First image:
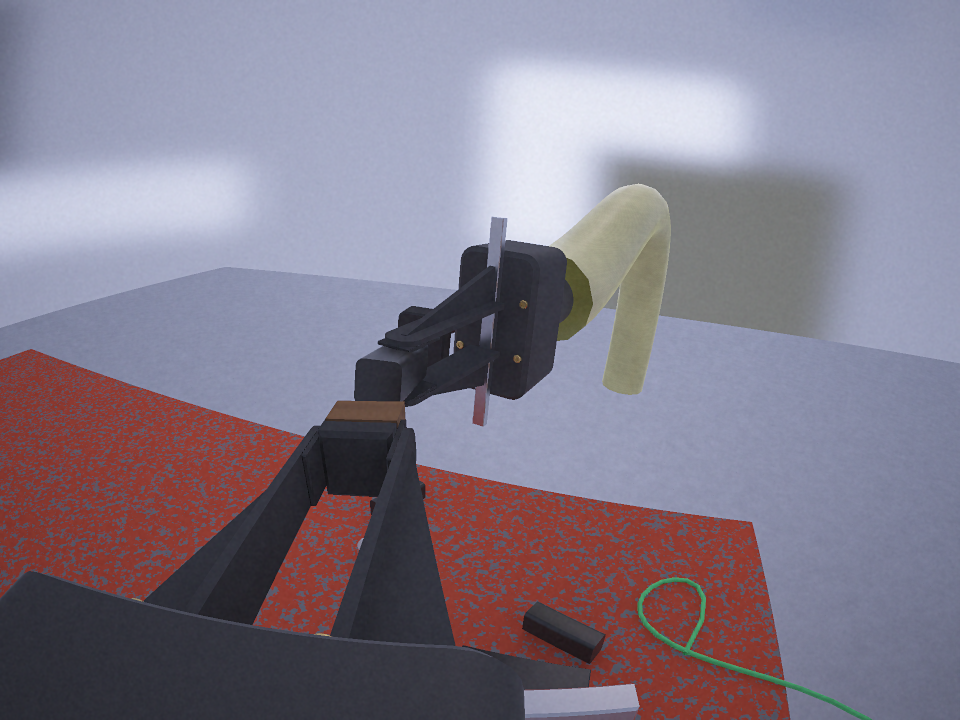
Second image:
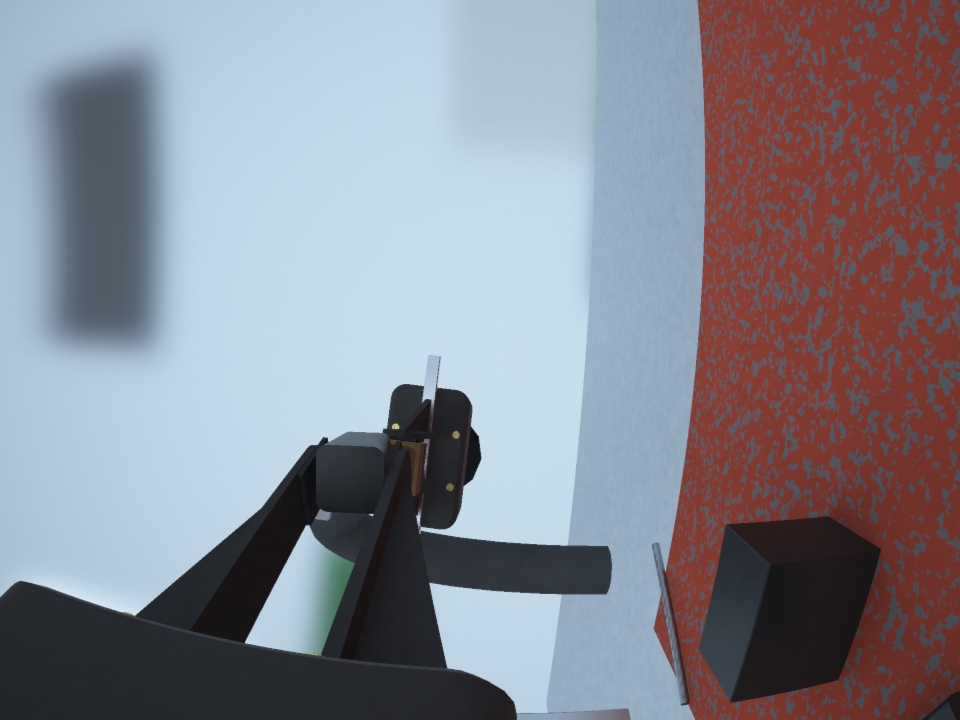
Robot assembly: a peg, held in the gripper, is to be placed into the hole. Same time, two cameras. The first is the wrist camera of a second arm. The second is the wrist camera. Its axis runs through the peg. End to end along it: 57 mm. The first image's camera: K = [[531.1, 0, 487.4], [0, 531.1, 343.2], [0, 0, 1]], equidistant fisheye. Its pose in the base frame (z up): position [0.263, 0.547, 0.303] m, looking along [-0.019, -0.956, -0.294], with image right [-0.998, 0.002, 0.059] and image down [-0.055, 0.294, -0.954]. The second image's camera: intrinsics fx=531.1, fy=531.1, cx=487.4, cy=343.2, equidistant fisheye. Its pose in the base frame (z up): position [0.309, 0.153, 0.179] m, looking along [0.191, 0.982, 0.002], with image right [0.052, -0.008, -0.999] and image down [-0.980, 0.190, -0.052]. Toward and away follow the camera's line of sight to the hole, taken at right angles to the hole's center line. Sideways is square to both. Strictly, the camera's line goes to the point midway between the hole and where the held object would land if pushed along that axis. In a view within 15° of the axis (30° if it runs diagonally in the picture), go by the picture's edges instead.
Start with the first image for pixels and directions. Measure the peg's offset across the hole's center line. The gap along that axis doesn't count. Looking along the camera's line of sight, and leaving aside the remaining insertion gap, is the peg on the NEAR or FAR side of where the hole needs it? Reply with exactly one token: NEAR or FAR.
NEAR
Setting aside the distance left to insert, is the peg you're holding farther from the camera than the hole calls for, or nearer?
Nearer
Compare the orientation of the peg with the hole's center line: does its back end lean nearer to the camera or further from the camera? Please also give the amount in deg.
further, 7°
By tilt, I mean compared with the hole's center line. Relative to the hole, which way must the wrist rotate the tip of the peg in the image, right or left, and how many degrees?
Right, 7 degrees
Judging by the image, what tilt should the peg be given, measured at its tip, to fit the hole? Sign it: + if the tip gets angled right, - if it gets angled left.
7°
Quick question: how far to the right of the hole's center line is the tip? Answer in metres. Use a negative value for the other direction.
-0.0066
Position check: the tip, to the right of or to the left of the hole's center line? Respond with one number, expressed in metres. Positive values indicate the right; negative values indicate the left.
-0.0066
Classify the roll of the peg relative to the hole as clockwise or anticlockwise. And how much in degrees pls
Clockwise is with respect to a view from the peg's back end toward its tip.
anticlockwise, 6°
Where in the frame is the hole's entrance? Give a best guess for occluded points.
(373, 432)
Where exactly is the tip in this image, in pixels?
(377, 383)
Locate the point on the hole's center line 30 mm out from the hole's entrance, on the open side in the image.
(389, 397)
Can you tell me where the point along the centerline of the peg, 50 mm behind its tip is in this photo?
(405, 361)
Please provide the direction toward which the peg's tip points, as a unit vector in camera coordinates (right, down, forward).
[-0.07, 0.15, -0.99]
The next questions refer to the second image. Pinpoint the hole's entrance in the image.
(391, 466)
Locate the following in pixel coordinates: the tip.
(365, 457)
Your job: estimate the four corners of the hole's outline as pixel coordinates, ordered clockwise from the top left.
(372, 441), (416, 447), (411, 491), (367, 485)
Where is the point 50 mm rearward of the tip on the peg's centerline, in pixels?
(352, 476)
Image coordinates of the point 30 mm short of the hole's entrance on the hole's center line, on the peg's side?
(377, 470)
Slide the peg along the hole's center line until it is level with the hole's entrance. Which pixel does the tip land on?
(381, 454)
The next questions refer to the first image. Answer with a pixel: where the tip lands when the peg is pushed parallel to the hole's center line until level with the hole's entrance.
(358, 418)
